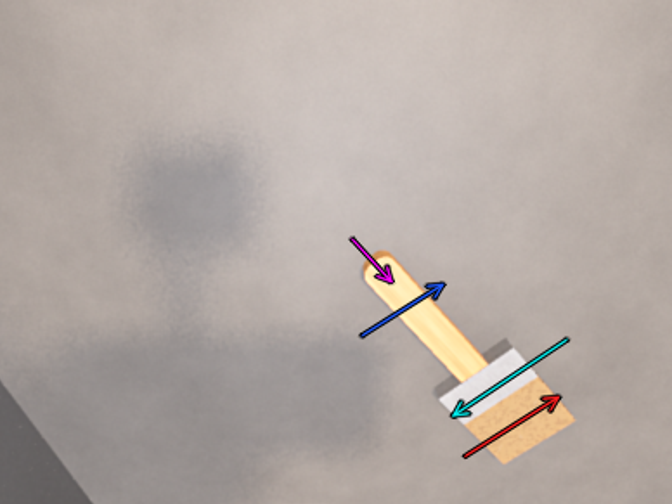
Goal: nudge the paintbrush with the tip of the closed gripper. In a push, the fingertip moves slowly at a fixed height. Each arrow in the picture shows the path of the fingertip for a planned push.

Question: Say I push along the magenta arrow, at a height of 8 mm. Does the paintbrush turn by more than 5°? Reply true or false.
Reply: false
